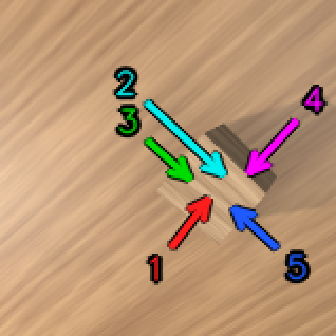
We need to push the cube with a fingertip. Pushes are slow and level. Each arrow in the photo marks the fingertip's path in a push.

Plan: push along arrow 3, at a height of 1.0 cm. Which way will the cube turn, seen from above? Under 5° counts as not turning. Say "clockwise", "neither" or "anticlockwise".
anticlockwise
